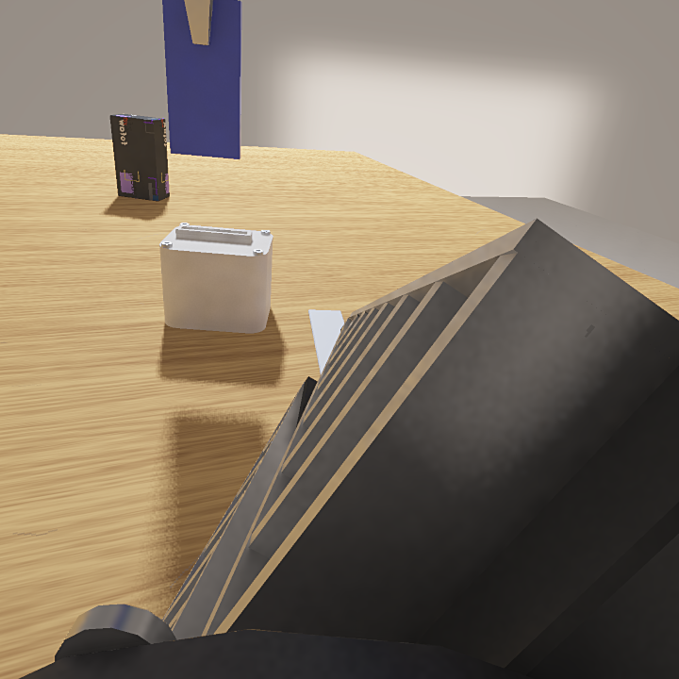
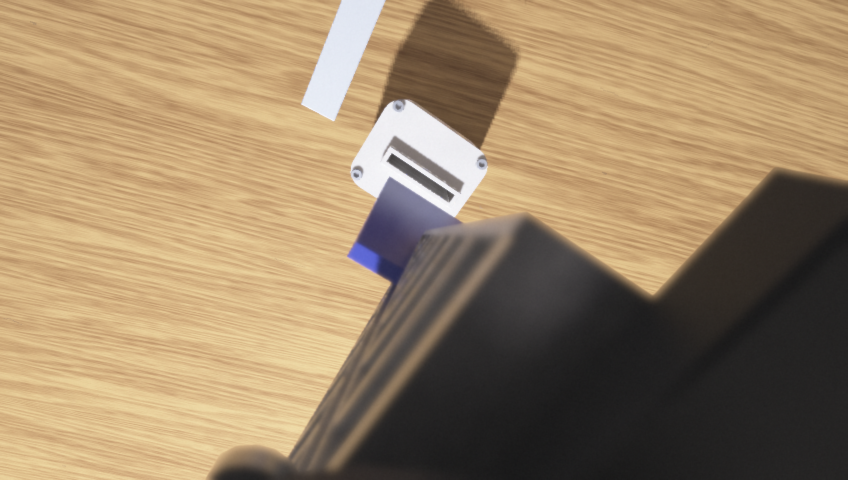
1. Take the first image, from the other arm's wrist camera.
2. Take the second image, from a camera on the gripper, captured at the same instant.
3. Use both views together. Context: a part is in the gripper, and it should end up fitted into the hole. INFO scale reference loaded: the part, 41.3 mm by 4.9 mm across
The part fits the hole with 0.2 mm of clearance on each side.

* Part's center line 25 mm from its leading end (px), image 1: (204, 111)
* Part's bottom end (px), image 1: (206, 156)
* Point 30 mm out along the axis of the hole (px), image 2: (419, 190)
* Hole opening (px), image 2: (421, 178)
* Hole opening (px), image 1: (214, 230)
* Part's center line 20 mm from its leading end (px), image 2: (425, 218)
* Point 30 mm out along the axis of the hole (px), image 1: (213, 182)

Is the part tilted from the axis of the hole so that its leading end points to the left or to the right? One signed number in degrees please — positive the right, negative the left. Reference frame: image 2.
0.4

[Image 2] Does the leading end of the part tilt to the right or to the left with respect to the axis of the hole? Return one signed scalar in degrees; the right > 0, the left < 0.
0.4

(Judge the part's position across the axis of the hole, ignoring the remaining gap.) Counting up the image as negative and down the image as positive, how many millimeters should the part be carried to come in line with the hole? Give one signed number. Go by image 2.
-3.7 mm

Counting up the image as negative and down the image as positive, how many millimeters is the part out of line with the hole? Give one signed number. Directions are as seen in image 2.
+3.7 mm
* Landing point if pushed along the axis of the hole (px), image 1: (207, 229)
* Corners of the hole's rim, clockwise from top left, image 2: (391, 152), (454, 195), (449, 202), (386, 161)
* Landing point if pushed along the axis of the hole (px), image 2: (426, 185)
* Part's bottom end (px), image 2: (426, 205)

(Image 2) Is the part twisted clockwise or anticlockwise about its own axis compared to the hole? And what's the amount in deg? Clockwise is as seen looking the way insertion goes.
0.8 degrees anticlockwise
